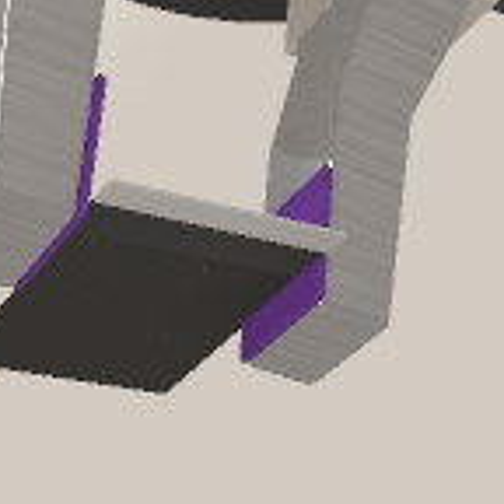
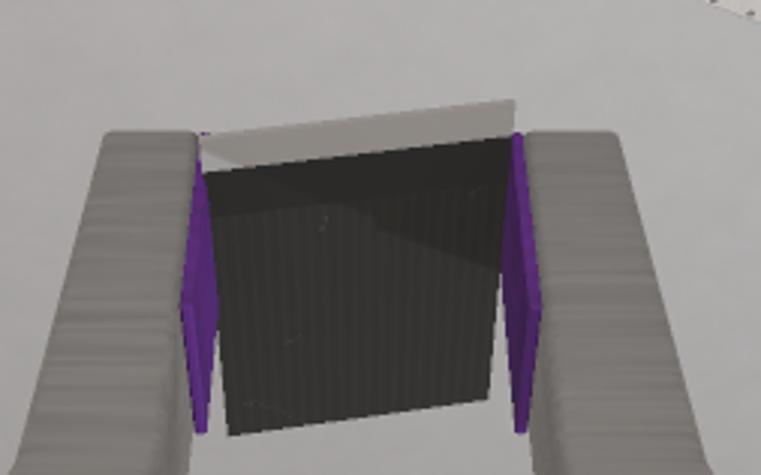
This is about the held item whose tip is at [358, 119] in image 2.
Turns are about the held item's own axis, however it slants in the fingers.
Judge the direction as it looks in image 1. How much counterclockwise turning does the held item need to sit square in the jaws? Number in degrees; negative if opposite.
-9
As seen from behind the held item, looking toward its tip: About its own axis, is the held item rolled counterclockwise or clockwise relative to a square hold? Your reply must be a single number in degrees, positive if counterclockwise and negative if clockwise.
-9
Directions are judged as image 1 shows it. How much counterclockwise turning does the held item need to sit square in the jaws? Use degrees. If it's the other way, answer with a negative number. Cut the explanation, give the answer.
-9
